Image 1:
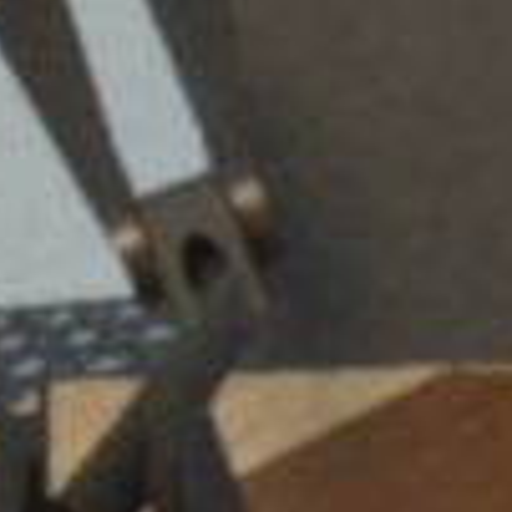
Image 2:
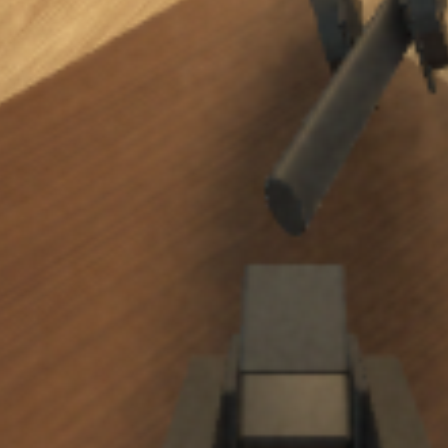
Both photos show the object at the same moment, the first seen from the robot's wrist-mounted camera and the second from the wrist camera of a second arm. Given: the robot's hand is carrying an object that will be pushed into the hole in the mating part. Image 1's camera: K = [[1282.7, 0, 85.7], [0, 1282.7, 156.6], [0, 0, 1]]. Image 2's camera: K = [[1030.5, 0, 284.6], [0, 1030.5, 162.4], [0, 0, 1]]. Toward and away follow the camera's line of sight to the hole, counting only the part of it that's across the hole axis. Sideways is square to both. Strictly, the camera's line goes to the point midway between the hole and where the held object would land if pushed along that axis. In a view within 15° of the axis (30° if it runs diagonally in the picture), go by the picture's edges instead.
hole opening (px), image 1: [206, 272]
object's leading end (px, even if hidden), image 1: [233, 314]
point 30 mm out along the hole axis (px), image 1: [227, 326]
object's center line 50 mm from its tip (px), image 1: [109, 494]
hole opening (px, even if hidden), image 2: [293, 310]
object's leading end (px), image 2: [284, 208]
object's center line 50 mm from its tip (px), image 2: [382, 46]
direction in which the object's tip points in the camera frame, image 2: [-0.38, 0.61, -0.70]
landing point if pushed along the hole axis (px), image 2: [284, 314]
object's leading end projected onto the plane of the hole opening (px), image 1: [217, 275]
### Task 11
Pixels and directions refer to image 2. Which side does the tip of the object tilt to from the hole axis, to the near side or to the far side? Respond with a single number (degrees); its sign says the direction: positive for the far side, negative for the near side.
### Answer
0
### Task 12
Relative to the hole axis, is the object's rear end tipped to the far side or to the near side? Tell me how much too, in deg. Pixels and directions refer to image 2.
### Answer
0°
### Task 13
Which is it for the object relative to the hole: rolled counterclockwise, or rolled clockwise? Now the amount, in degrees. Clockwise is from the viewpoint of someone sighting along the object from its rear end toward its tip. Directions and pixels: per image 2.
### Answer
clockwise, 20°
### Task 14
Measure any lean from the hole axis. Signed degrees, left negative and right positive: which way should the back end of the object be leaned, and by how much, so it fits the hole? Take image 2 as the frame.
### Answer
-23°
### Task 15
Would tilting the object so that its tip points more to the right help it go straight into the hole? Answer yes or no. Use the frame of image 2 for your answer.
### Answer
yes
